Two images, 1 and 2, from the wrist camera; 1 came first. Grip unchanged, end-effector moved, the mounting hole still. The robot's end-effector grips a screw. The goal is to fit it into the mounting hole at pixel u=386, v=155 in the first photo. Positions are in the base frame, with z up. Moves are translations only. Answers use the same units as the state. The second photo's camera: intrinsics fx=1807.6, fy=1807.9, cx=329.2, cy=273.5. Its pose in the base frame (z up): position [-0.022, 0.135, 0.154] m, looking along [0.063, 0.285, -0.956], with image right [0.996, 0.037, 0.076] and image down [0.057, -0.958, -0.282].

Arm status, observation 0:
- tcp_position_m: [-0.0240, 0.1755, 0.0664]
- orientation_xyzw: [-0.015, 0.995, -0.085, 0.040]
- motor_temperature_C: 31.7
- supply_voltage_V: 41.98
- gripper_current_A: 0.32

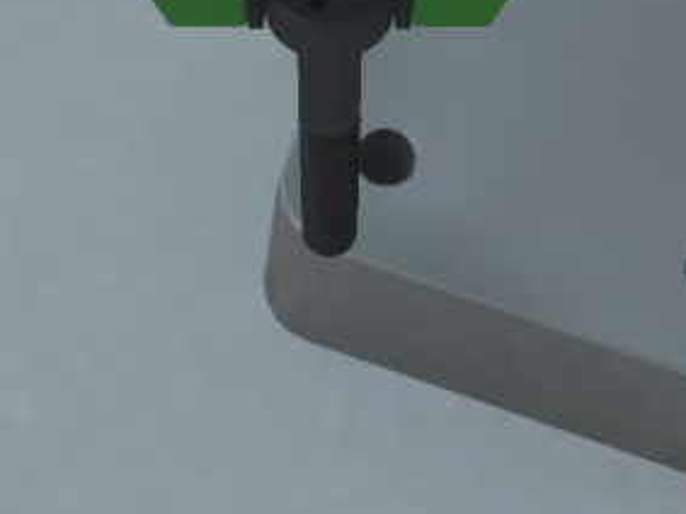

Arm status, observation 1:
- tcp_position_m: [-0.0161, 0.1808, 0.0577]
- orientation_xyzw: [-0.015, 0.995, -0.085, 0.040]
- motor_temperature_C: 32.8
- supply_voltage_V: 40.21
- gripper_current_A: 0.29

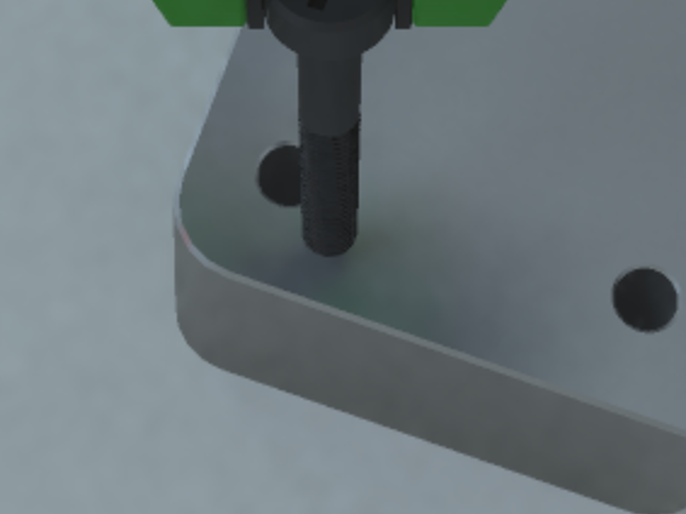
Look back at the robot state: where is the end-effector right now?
[-0.0161, 0.1808, 0.0577]
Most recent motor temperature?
32.8 C
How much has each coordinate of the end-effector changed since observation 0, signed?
[0.0079, 0.0053, -0.0087]
